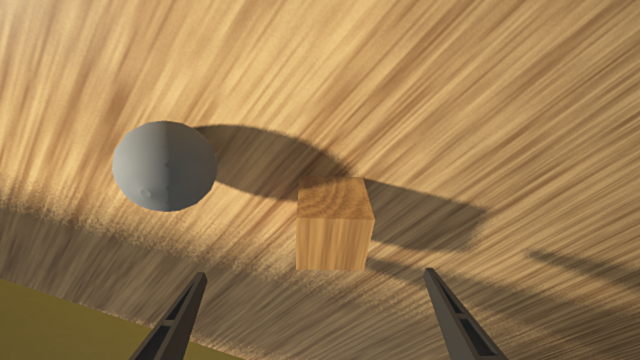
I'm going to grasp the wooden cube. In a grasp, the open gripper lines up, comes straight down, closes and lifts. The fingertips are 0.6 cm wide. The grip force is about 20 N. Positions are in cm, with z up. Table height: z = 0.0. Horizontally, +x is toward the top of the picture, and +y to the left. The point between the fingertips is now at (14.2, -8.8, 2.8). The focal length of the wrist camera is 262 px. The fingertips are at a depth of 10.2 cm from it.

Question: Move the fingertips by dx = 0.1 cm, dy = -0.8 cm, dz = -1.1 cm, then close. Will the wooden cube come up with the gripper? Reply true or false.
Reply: true

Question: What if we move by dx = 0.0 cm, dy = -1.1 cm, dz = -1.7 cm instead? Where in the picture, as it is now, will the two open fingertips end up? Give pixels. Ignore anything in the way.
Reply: (244, 242) and (434, 239)

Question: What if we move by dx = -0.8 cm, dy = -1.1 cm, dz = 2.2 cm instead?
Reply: (224, 346) and (475, 340)

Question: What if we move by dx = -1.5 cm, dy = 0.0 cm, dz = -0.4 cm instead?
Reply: (217, 288) and (413, 284)

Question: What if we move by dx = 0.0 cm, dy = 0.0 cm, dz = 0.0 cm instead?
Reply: (206, 277) and (424, 272)
